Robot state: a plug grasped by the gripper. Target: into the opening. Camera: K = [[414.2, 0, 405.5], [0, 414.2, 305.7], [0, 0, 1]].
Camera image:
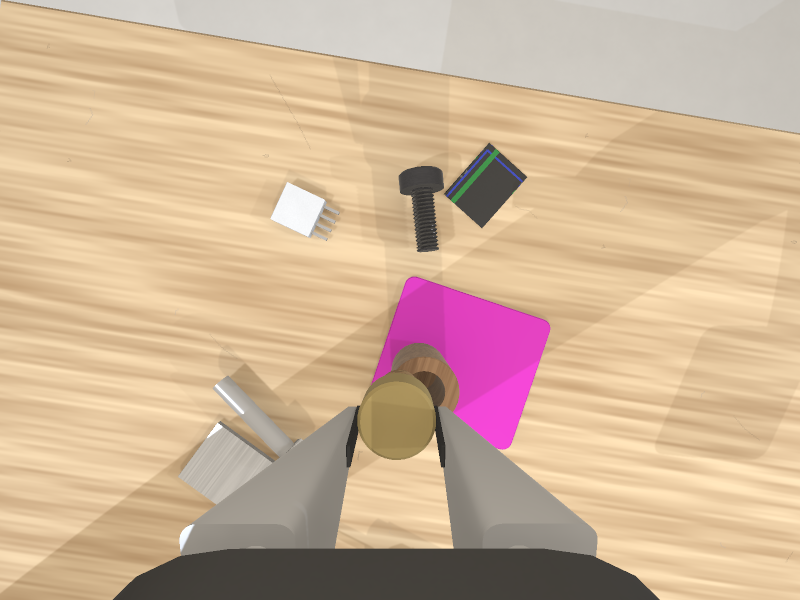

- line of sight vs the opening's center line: 13°
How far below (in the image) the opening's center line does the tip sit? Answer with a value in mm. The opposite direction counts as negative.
-1.5
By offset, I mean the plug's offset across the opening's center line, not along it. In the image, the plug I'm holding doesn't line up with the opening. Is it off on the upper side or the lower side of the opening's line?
upper
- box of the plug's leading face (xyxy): [379, 369, 418, 408]
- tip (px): [399, 389]
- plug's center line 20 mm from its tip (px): [398, 401]
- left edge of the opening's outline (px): [403, 392]
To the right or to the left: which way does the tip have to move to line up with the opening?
right
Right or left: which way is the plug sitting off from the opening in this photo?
left
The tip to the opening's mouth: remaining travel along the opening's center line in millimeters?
Can't tell exactly when looking along the axis: probably 0 to 7 mm. A side view would settle it.
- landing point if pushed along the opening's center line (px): [399, 388]
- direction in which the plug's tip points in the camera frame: [0.00, -0.02, 1.00]
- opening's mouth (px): [424, 392]
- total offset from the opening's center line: 10.6 mm
